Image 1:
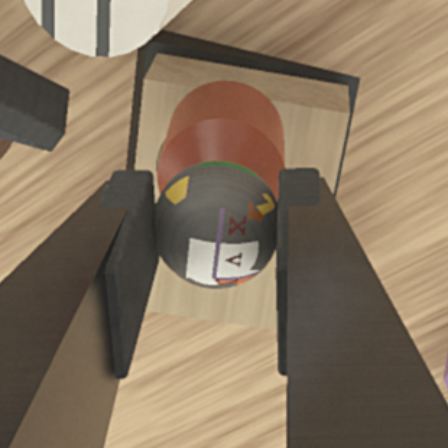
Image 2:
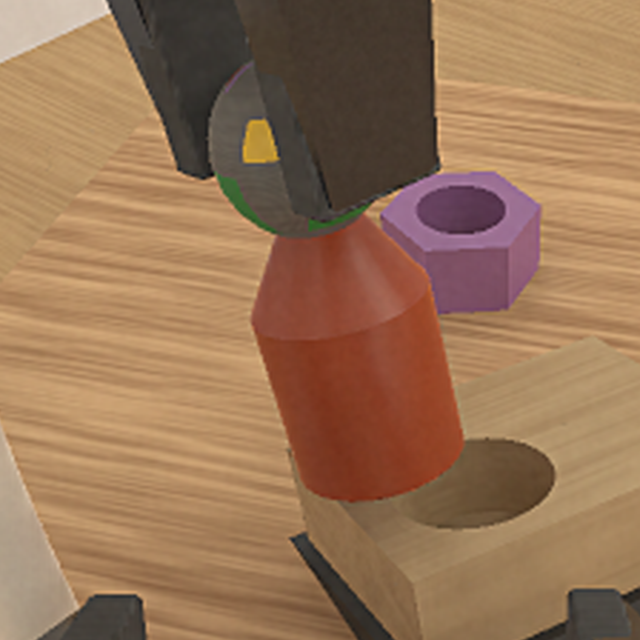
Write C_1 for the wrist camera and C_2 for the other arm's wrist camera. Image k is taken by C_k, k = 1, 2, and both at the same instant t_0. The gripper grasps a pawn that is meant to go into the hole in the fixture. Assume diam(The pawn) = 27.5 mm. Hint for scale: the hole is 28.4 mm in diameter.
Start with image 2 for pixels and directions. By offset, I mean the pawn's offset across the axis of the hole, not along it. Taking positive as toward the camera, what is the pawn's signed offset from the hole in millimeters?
+3 mm
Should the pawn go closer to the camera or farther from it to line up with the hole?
Farther
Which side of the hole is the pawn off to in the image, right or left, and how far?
Left, 14 mm
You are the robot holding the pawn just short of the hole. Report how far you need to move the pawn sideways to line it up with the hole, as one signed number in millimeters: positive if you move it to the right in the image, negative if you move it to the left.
+14 mm
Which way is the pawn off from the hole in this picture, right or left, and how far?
Left, 14 mm
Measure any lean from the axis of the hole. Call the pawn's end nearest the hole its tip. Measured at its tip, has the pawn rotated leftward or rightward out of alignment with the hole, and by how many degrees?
Rightward, 3.9°
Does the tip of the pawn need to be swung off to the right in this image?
No.
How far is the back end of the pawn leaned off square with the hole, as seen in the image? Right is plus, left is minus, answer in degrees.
-3.9°
